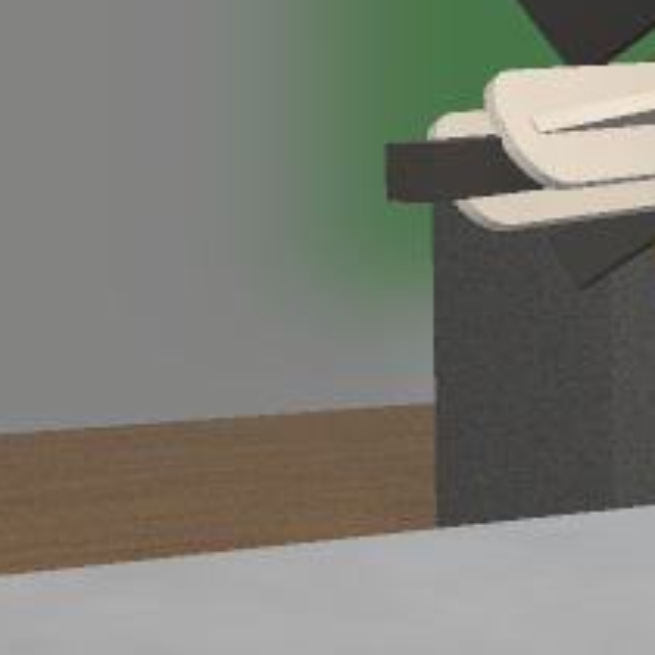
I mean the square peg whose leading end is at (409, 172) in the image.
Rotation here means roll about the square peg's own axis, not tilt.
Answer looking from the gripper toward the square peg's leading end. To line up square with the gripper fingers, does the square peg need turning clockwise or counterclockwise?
Clockwise
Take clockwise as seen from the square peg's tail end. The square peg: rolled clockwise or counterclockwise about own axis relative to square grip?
Counterclockwise
